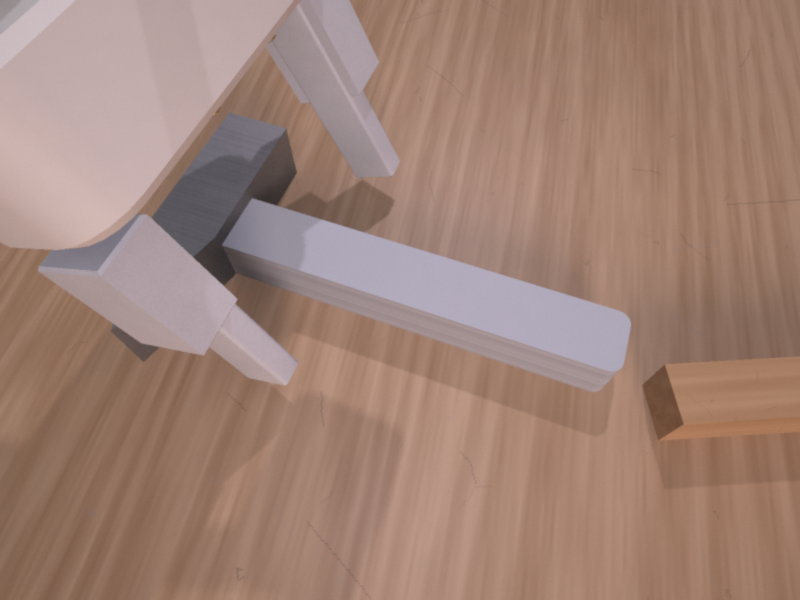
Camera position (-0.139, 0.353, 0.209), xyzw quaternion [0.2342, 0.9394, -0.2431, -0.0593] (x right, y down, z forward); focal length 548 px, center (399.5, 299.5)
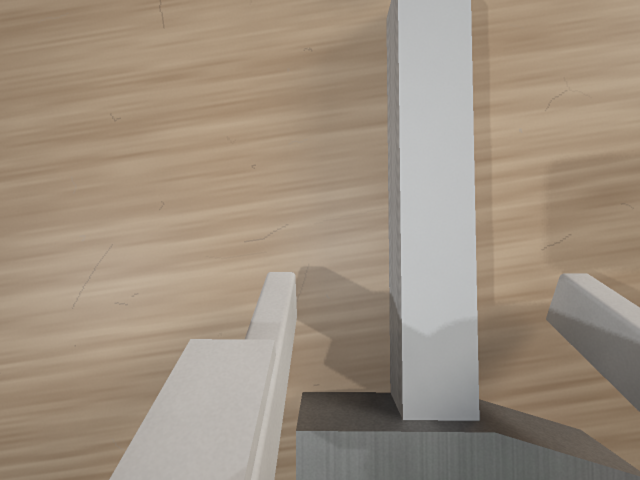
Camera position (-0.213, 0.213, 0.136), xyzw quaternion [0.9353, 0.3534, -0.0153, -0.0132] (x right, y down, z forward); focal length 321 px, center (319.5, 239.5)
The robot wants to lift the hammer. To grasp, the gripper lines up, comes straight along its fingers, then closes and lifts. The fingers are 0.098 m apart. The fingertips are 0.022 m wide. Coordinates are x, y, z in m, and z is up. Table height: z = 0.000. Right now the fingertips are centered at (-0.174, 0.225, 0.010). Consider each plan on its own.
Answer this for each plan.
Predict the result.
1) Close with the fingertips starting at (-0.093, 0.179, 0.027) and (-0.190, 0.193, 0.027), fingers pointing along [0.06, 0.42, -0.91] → It slips out of the fingers as they lift.
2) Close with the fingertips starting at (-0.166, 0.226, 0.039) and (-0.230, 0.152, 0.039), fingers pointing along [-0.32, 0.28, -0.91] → The fingers miss it, and close on air.
